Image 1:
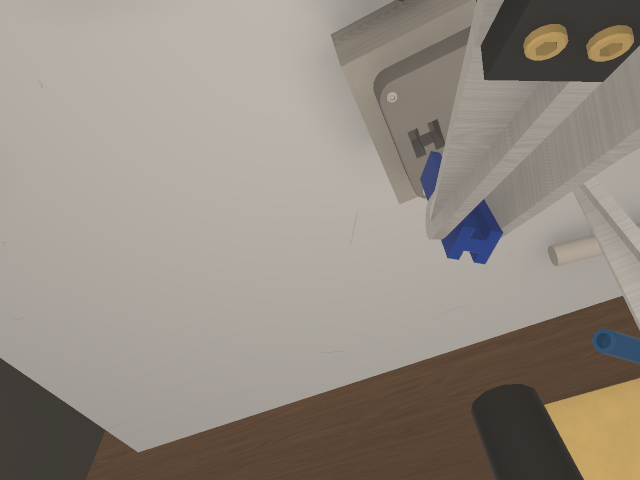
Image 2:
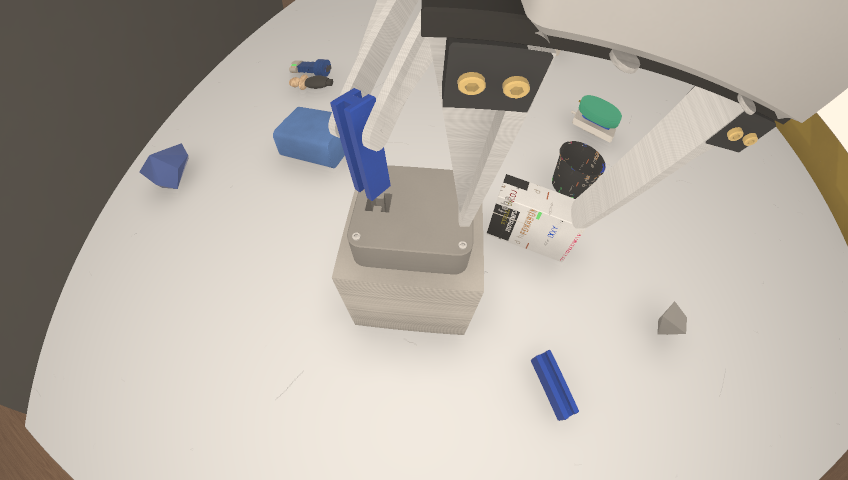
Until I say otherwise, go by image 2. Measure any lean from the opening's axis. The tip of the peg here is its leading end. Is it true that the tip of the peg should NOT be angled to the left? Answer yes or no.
no
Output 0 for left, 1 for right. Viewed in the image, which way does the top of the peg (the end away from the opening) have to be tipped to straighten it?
1
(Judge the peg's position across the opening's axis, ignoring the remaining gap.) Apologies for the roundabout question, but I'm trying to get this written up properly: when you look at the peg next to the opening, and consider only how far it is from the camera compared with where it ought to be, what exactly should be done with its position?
Move it farther from the camera
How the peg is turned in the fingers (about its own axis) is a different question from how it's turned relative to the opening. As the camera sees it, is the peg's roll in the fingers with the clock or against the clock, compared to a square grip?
with the clock
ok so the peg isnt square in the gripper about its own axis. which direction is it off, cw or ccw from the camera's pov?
cw
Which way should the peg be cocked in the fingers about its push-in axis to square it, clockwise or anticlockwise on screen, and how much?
anticlockwise, 10°
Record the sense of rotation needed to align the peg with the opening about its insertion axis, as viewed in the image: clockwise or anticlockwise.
anticlockwise
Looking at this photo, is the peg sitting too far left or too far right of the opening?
It's sitting too far left.
